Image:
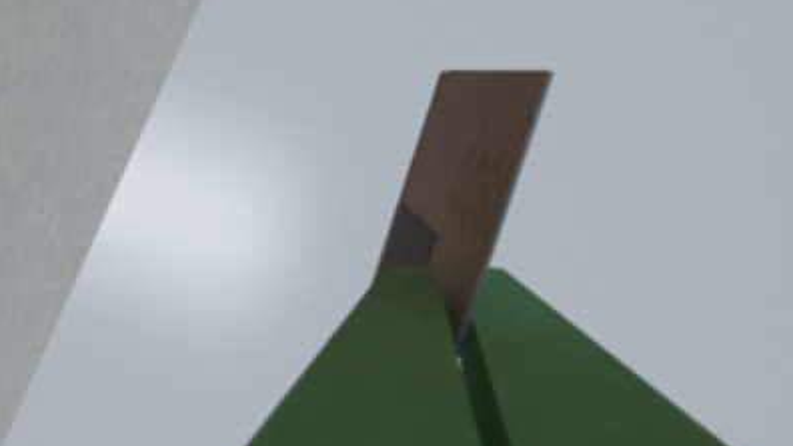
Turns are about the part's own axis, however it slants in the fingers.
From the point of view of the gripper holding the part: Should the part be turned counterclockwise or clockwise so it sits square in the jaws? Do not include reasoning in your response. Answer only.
counterclockwise
